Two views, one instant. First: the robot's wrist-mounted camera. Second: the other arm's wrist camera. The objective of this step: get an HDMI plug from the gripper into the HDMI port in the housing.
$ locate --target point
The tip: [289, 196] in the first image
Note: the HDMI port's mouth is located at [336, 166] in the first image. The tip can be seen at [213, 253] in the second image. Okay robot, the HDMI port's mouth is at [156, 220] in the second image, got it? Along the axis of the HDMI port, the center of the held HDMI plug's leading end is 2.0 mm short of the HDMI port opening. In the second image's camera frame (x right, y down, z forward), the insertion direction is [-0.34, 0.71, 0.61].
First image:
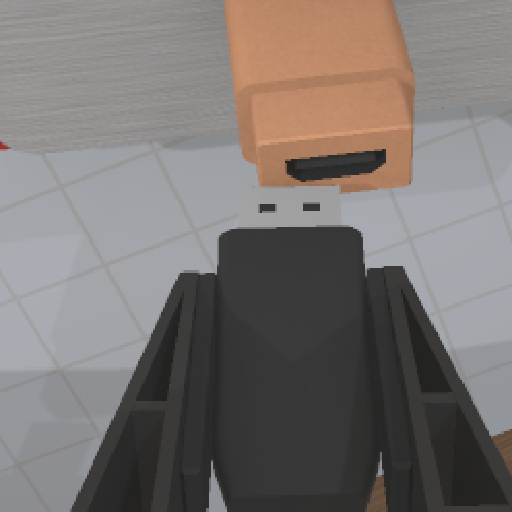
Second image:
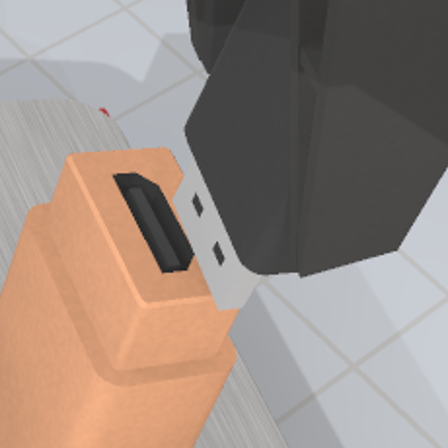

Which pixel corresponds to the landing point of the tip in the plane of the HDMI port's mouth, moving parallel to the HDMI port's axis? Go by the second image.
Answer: [207, 267]

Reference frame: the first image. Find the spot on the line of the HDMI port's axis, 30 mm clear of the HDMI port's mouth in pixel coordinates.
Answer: [369, 338]

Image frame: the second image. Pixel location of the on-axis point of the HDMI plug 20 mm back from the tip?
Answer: [286, 122]

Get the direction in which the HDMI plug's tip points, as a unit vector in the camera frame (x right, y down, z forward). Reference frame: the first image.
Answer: [-0.02, -0.73, 0.69]

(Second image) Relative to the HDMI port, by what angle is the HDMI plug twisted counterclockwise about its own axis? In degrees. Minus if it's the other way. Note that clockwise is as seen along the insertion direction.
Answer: -2

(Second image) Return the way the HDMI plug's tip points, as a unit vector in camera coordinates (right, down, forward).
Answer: [-0.38, 0.64, 0.67]

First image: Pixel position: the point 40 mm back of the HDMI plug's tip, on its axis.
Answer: [295, 445]

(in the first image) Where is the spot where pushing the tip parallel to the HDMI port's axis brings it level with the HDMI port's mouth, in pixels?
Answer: [287, 185]

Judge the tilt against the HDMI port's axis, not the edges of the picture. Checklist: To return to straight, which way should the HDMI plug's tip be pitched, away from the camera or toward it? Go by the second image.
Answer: The tip should be pitched 4° toward the camera.

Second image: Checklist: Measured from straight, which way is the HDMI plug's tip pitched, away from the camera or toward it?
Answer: The tip is pitched 4° away from the camera.

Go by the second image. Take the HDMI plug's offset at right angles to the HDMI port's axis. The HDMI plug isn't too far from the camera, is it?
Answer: No, it isn't.

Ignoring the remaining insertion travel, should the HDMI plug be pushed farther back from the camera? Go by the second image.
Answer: Yes.

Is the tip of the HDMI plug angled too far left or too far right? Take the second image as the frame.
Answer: Too far left

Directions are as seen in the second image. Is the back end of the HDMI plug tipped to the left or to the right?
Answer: right

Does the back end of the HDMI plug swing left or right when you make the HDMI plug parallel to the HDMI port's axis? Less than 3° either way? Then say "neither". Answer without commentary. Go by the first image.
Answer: Right
